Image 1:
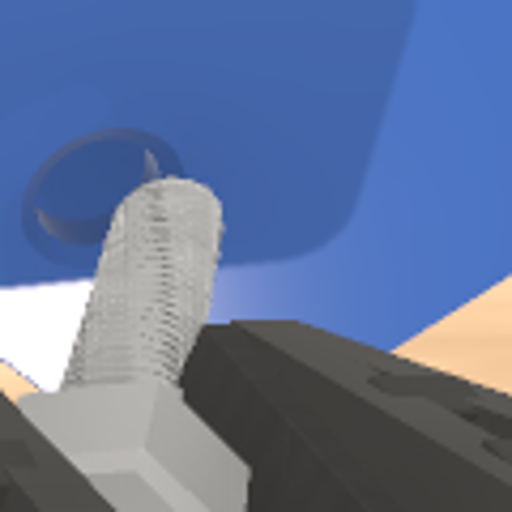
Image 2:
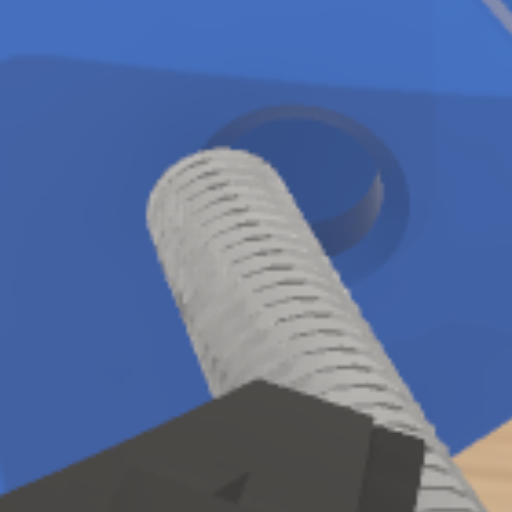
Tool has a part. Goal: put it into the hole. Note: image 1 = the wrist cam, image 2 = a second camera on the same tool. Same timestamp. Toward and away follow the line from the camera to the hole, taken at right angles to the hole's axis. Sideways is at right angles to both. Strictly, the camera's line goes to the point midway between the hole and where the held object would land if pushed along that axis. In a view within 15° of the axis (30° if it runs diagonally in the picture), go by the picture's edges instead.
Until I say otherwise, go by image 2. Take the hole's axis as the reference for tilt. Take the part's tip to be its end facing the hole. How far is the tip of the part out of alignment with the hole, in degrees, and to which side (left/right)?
18 degrees, left

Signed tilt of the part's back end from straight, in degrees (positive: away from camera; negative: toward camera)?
+2°

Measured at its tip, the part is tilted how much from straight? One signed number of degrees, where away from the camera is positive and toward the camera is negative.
-2°

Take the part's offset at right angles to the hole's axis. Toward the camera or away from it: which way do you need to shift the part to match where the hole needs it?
Away

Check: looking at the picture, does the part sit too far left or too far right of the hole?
Too far left
